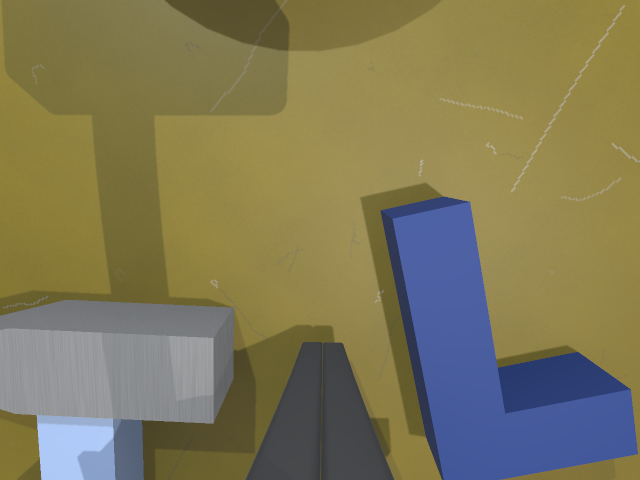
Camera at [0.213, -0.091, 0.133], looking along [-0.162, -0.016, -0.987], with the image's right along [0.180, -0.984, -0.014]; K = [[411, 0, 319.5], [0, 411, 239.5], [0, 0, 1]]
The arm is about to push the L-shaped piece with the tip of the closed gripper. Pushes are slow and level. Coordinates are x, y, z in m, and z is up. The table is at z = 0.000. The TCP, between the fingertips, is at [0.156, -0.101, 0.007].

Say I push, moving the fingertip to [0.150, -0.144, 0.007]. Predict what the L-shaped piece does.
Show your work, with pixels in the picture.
The push goes from [322, 353] to [447, 394].
In the picture, it goes mostly right.
The center of mass is at [476, 359]. Projected to the push's height, it's at [471, 352].
The push's line passes below the center of mass.
Pushing right, below the center of mass, turns it counterclockwise.
Answer: It slides, and turns counterclockwise by about 20° (seen from above).
